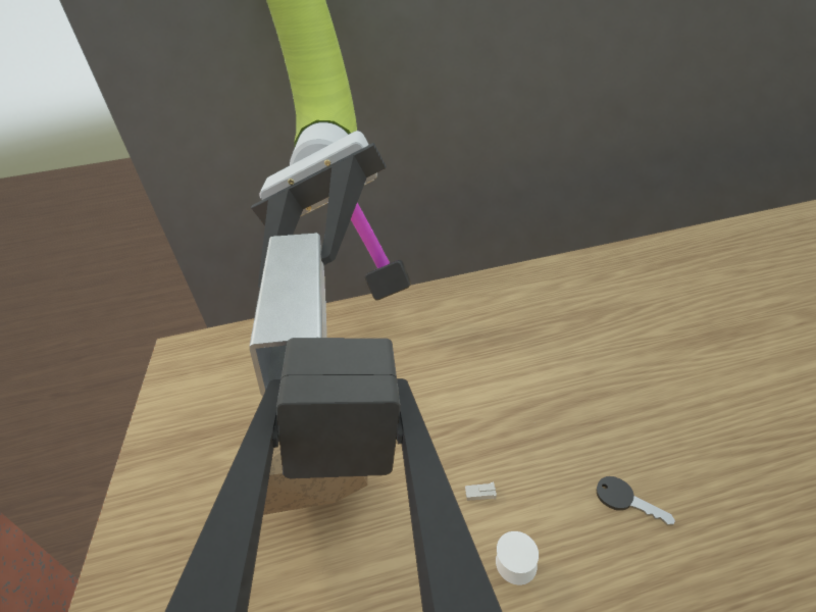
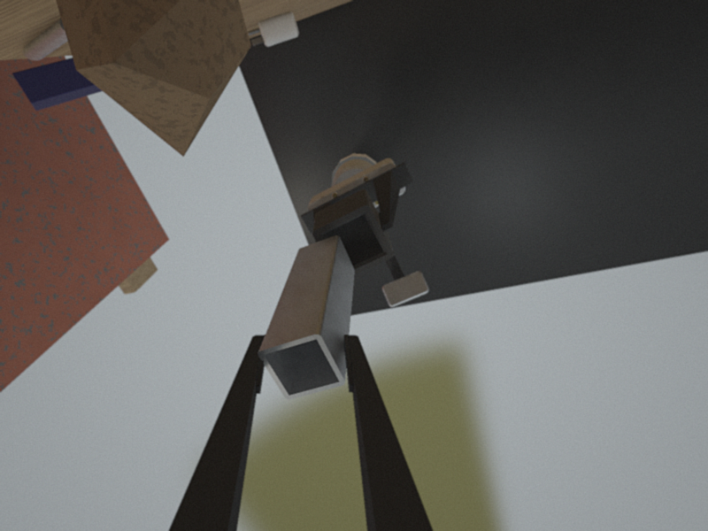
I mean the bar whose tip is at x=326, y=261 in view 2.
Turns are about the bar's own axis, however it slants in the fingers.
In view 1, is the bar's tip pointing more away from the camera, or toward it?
toward

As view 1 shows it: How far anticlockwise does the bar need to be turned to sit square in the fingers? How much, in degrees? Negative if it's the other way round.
26

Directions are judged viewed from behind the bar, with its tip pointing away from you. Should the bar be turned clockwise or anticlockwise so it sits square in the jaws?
clockwise
